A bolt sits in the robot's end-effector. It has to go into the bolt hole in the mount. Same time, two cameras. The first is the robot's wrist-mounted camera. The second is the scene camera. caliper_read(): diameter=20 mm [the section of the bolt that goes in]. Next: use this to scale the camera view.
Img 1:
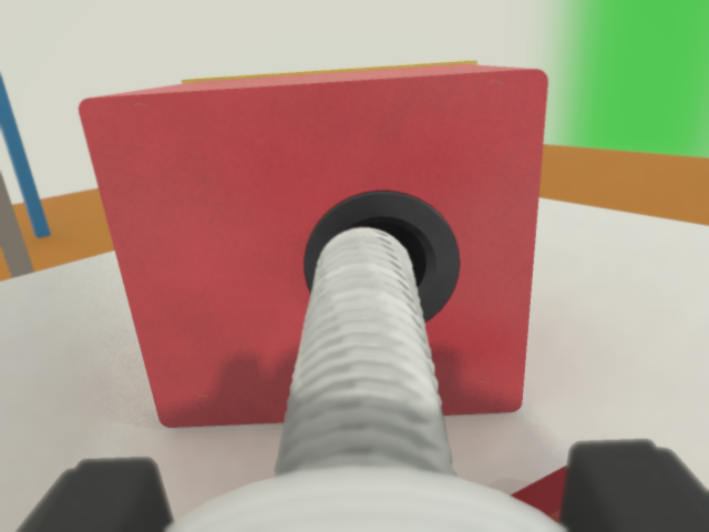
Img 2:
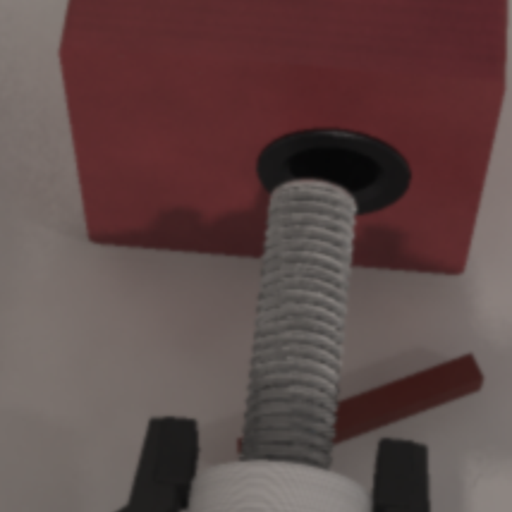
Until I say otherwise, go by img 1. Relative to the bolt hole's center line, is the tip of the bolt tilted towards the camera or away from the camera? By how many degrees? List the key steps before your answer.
Tip at (363, 270)
50 mm back along its center line: (364, 449)
If it were straight, that would be at (368, 439)
The difference has a component of 9.5 px away from the camera
At about 6.77 px/mm, that's 9.5 / 6.77 = 1.4 mm
Its rear end leans asin(1.4 / 50) = 2° that way, so its tip points towards the camera
=> towards, 2°
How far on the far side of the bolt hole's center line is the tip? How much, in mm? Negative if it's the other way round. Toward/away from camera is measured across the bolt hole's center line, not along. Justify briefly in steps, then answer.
Img 1: tip at (363, 270), bolt hole at (381, 268)
Img 2: tip at (313, 200), bolt hole at (333, 176)
Let g be the gap along the axis, d the offset away from img 1's camera, and s the offset to the right in img 1
s ≈ -3.9 mm
In img 1 it looks -0.1 mm out along the axis: 0.39 g + 0.92 d + 0.04 s = -0.1
In img 2 it looks 5.7 mm out along the axis: 0.84 g + 0.54 d - 0.01 s = 5.7
Solving: g = 9.2 mm, d = -3.8 mm
=> -3.8
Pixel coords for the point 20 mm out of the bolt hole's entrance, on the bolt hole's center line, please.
(386, 309)
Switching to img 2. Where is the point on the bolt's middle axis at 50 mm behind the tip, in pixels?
(291, 402)
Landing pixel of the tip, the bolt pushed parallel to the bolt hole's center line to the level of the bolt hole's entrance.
(316, 166)
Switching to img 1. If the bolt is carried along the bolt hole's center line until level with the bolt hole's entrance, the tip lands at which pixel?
(363, 254)
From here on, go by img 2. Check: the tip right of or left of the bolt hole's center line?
left
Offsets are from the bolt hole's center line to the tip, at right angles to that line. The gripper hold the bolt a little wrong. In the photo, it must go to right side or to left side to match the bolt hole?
Right side
